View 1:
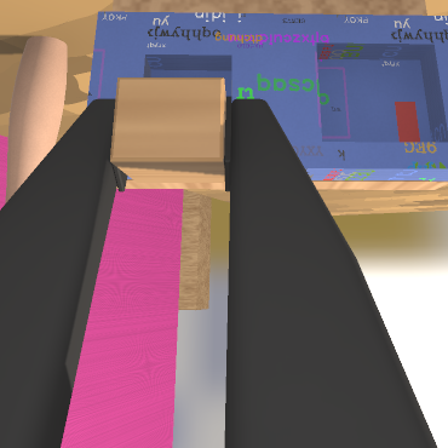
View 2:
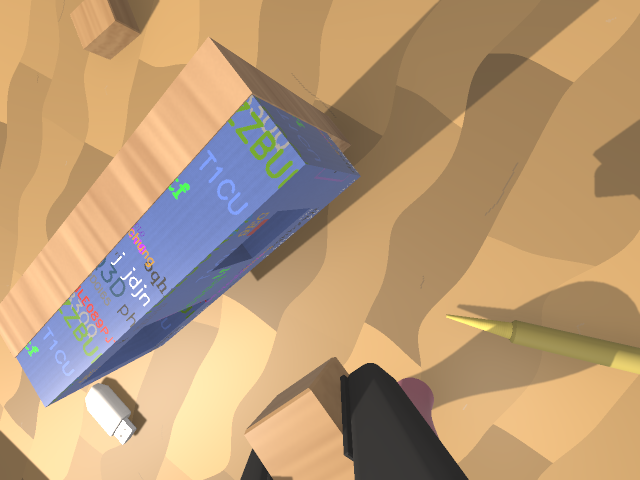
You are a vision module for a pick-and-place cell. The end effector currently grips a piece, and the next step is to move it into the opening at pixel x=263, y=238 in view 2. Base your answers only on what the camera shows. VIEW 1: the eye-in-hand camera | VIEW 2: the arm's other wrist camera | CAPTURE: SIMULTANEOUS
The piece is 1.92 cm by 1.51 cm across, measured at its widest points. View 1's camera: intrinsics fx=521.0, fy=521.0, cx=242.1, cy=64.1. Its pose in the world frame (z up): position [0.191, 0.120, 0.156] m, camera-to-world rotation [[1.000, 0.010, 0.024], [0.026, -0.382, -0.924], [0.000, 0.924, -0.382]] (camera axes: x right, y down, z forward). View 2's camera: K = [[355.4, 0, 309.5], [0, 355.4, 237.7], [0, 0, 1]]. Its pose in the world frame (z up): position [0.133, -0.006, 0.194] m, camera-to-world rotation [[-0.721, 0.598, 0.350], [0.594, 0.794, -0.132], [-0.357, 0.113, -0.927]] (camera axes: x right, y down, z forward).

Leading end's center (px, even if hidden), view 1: [183, 148]

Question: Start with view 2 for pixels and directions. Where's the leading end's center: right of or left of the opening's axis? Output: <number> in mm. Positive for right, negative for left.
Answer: -16.1

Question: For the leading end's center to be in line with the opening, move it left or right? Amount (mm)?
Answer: Right, 16.1 mm
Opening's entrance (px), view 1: [187, 89]

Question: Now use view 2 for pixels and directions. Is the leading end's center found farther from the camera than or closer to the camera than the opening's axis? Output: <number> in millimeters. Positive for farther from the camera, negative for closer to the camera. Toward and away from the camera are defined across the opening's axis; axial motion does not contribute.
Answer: -21.0
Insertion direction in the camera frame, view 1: [-0.03, 0.38, 0.92]
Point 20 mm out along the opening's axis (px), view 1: [181, 63]
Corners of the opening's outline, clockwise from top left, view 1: [145, 54], [231, 55], [231, 126], [139, 125]
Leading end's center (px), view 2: [290, 391]
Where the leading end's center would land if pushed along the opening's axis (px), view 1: [193, 177]
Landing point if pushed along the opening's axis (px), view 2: [198, 258]
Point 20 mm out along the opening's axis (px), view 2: [303, 294]
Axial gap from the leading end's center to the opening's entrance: 35.3 mm
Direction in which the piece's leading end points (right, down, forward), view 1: [0.00, 0.36, 0.93]
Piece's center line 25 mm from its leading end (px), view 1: [168, 117]
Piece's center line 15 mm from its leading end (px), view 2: [334, 454]
